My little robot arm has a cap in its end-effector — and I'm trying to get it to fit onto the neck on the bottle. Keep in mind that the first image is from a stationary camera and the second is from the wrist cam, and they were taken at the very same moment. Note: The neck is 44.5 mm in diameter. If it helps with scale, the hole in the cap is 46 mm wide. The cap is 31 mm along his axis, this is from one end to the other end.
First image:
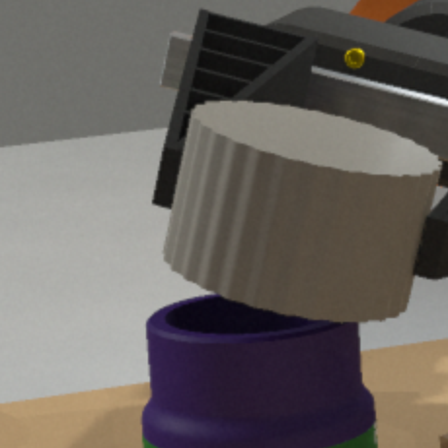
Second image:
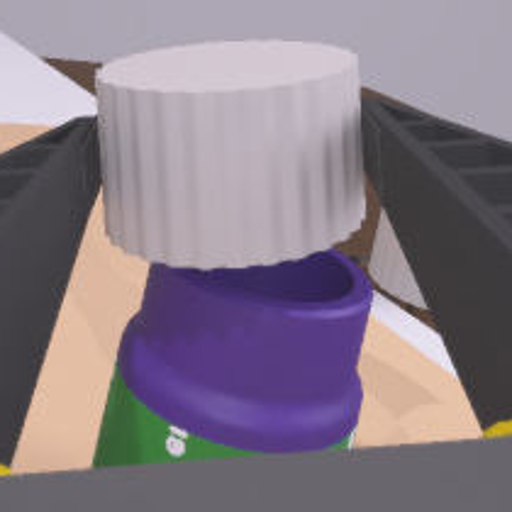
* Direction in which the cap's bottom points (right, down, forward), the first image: [-0.20, 0.93, 0.31]
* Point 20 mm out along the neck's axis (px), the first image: (245, 218)
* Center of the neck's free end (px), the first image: (251, 312)

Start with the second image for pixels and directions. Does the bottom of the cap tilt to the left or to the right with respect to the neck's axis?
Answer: Right

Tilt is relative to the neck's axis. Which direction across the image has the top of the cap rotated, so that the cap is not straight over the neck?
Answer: Left
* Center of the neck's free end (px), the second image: (265, 258)
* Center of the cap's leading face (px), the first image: (285, 278)
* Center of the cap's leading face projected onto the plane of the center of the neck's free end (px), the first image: (287, 312)

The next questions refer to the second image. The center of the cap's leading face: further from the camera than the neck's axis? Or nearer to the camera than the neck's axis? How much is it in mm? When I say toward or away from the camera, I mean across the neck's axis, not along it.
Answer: Nearer, 1 mm
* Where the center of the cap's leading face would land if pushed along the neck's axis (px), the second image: (227, 250)

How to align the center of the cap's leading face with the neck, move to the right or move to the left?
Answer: Right
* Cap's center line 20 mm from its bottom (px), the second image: (229, 115)
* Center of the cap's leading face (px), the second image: (235, 215)
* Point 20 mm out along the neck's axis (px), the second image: (287, 161)

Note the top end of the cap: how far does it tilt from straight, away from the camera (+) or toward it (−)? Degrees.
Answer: -3°
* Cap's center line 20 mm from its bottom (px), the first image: (306, 186)

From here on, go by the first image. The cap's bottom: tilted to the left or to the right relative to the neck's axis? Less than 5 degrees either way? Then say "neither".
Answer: Left

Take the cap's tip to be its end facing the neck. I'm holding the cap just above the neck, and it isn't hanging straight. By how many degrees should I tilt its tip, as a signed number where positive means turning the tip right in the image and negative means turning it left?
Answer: 16°
